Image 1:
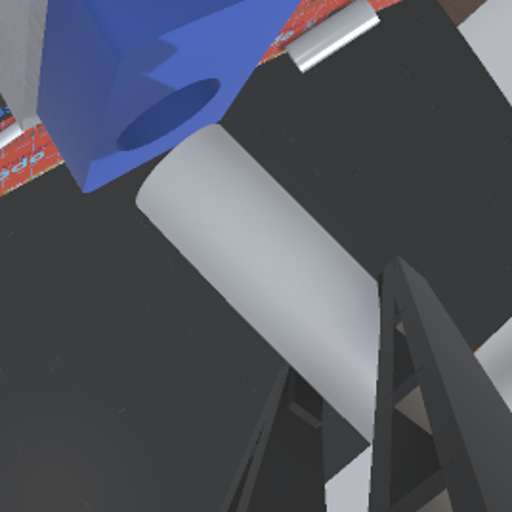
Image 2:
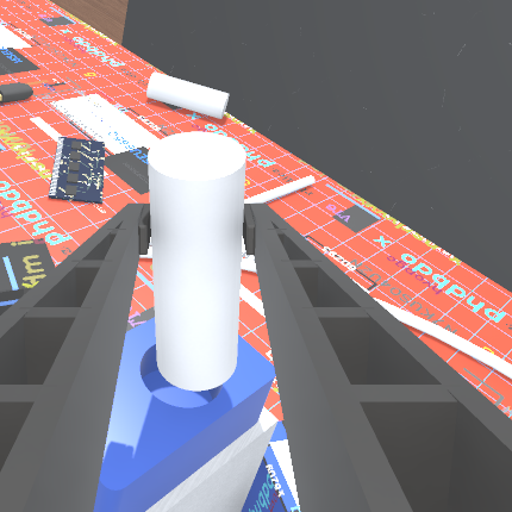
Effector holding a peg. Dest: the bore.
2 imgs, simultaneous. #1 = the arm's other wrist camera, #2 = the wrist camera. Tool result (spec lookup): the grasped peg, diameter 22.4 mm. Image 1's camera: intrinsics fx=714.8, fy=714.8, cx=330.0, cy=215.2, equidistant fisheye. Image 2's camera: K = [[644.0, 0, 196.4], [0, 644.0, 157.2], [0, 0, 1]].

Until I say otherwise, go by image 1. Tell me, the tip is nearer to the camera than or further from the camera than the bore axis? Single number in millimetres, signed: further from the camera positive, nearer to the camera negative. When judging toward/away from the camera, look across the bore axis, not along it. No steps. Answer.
-2.6
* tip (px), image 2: [196, 358]
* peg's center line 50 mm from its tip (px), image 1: [363, 353]
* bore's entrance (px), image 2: [182, 371]
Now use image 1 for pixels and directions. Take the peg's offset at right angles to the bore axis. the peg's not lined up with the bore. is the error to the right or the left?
to the left
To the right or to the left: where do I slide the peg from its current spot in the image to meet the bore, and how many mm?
To the right, 3.6 mm
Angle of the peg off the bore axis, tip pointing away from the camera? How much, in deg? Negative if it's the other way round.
5
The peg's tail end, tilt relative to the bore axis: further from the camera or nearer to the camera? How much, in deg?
nearer, 5°
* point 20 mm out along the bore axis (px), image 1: [222, 198]
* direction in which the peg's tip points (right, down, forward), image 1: [-0.71, -0.70, 0.07]
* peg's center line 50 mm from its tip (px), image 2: [196, 210]
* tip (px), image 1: [179, 166]
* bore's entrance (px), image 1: [168, 115]
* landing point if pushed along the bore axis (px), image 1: [151, 122]
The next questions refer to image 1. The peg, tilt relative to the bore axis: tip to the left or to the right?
left
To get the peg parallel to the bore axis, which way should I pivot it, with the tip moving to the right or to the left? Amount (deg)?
right, 11°
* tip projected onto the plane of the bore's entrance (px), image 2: [189, 383]
